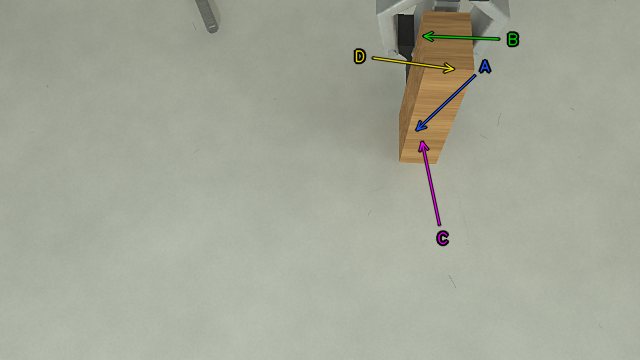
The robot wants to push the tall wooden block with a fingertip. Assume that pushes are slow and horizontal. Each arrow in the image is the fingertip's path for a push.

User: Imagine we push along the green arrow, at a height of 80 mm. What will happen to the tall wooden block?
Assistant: It starts to tip over.
